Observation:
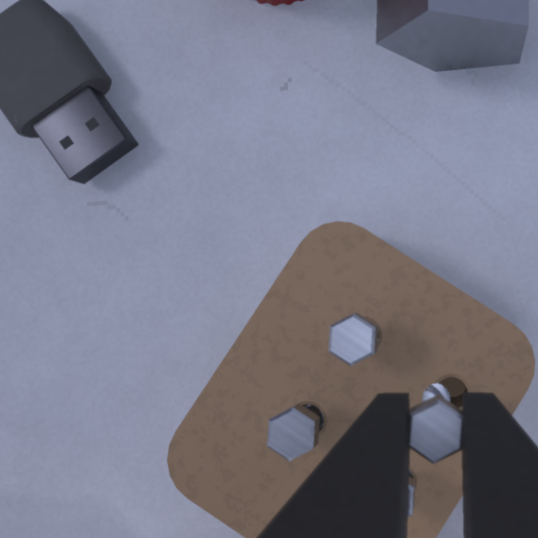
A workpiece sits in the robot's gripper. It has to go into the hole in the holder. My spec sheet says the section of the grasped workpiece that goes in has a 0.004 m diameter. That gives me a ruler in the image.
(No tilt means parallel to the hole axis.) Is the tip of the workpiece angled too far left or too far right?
Too far left
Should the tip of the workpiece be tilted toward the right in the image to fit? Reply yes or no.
yes
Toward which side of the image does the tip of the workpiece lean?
Left
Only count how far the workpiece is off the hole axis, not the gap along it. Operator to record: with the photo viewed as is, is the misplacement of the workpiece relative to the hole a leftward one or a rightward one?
Leftward
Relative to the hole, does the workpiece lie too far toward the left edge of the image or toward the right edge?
It lies too far toward the left edge.
